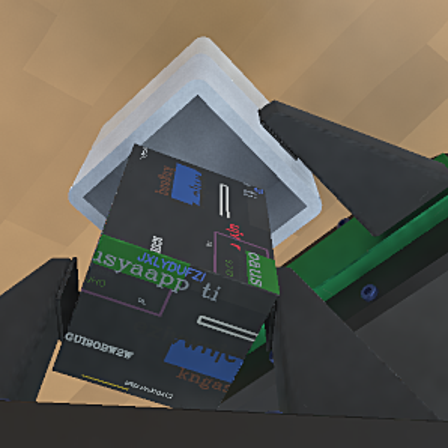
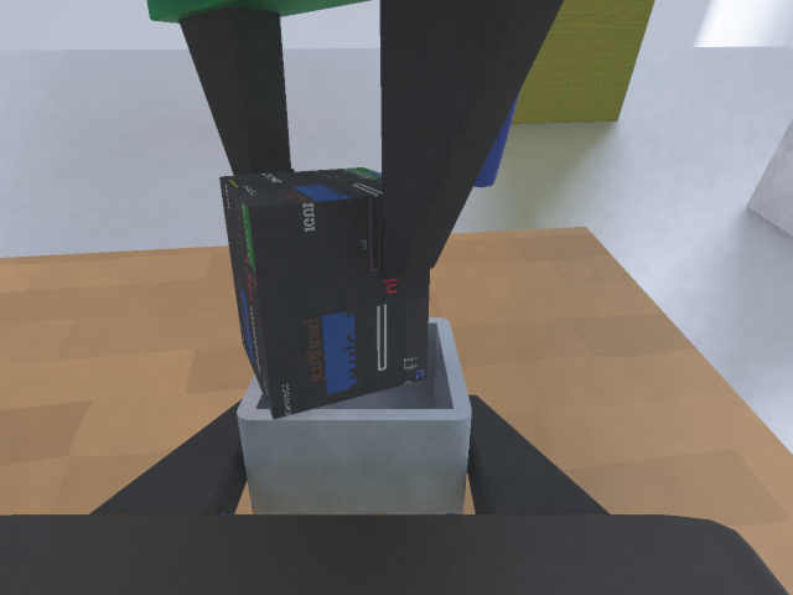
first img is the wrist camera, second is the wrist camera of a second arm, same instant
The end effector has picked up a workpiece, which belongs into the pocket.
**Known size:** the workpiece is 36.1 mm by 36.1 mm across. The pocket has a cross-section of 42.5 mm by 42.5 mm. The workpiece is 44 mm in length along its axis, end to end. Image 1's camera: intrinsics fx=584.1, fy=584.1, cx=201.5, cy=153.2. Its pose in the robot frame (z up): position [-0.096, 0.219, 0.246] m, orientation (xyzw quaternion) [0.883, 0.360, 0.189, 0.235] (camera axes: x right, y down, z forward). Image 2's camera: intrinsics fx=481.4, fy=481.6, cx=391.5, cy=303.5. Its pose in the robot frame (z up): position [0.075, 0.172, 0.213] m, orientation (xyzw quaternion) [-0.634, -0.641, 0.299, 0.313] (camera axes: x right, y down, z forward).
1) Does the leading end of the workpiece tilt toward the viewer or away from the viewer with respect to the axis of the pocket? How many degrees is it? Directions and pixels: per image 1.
0°
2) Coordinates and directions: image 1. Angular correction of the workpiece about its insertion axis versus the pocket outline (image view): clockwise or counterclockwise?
clockwise
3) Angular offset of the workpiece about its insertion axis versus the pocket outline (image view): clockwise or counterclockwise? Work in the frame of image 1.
counterclockwise
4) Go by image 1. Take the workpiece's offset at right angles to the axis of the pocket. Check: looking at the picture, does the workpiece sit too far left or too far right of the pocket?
Too far left
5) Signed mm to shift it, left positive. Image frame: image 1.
-4.2 mm
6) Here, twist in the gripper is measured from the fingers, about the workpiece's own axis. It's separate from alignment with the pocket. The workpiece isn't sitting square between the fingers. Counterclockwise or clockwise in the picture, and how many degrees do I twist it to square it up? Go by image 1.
Counterclockwise, 19°
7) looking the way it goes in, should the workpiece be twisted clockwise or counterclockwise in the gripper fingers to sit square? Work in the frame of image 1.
counterclockwise
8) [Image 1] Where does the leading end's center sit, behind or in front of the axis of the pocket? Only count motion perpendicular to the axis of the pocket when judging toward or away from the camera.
Behind
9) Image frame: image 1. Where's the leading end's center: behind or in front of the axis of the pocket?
Behind
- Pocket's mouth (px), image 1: (194, 202)
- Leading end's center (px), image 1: (176, 222)
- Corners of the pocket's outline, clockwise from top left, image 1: (82, 197), (197, 94), (307, 206), (192, 294)
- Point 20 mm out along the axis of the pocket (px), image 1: (190, 242)
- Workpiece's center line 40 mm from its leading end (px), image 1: (162, 321)
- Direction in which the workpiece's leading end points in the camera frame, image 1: [0.03, -0.40, 0.91]
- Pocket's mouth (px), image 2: (360, 359)
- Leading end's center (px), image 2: (328, 361)
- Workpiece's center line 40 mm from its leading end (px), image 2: (319, 202)
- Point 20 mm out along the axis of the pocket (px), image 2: (358, 285)
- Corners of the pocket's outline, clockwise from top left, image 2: (292, 322), (436, 322), (453, 409), (255, 409)
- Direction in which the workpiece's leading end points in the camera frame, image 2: [0.00, 0.92, 0.40]
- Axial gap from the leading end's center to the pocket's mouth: 0.1 mm
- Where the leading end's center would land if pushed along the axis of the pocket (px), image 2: (328, 361)
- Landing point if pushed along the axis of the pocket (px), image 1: (176, 222)
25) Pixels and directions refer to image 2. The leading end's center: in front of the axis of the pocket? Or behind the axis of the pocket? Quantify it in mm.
In front, 0.4 mm
